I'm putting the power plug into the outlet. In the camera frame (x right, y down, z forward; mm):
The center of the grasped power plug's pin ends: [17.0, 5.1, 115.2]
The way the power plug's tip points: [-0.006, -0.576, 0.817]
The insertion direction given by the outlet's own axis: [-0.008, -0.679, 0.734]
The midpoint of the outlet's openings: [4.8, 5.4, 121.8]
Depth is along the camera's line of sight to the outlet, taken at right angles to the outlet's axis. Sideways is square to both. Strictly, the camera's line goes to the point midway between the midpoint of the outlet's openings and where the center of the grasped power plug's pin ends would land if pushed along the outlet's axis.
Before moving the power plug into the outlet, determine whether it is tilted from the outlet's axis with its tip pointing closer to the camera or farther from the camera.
Farther
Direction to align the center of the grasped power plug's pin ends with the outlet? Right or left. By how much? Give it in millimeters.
Left, 13 mm
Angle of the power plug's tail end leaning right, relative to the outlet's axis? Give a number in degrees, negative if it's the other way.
0.9
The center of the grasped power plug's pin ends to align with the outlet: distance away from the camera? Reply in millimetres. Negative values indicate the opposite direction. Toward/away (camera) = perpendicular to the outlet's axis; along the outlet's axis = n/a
3
